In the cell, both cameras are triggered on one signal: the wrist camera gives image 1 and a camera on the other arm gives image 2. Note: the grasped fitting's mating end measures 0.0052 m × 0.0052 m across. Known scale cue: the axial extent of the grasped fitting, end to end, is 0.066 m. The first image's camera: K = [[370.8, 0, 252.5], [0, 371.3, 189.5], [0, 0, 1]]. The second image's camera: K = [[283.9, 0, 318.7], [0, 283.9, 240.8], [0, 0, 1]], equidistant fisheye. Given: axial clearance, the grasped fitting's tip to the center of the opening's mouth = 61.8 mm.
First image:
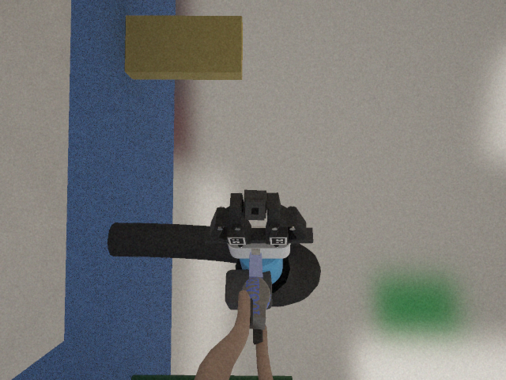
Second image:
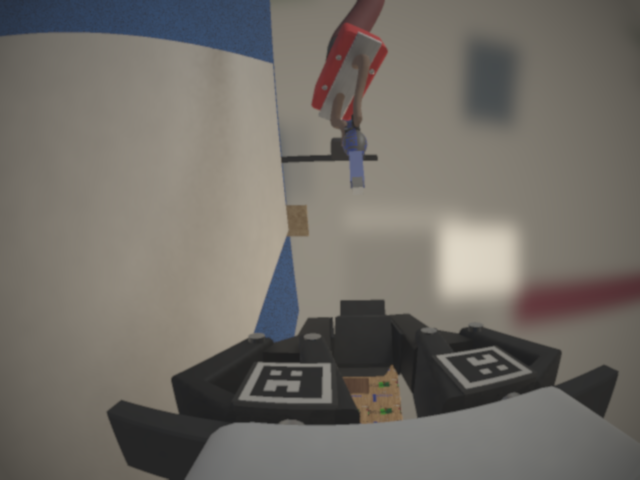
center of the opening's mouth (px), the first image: (255, 211)
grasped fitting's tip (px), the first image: (255, 252)
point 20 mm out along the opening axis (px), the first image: (255, 221)
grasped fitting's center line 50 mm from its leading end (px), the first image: (256, 301)
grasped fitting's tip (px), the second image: (357, 191)
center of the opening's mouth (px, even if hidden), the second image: (362, 308)
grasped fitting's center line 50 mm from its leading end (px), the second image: (354, 138)
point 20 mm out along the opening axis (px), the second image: (361, 263)
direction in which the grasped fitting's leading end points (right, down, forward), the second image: [-0.06, 0.79, -0.61]
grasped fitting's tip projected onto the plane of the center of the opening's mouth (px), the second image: (362, 307)
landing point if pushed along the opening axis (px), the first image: (254, 212)
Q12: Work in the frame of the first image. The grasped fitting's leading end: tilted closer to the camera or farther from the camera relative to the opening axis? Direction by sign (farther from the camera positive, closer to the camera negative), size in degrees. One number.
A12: 0
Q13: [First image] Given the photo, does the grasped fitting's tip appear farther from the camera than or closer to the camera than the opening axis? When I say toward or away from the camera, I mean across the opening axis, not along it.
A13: farther
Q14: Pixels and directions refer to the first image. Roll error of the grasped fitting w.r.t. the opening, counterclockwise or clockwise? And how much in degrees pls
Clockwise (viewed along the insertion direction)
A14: Can't tell exactly from this view: probably between 29 degrees clockwise and 9 degrees counterclockwise. A closer look or another angle would help.
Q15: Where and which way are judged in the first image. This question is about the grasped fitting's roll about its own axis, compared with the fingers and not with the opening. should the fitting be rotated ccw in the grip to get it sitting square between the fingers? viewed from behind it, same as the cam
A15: yes
